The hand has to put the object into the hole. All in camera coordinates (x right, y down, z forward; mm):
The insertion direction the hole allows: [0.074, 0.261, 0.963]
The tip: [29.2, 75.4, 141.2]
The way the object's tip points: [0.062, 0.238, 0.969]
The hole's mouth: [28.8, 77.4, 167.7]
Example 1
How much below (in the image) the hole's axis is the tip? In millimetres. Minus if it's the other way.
5.0
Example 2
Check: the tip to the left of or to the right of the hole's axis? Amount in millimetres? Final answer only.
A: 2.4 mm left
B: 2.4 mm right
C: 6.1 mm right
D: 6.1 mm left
B
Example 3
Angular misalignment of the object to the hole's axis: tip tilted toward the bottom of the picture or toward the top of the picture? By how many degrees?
1° up
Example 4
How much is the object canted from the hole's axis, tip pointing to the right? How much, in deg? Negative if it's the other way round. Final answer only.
-1
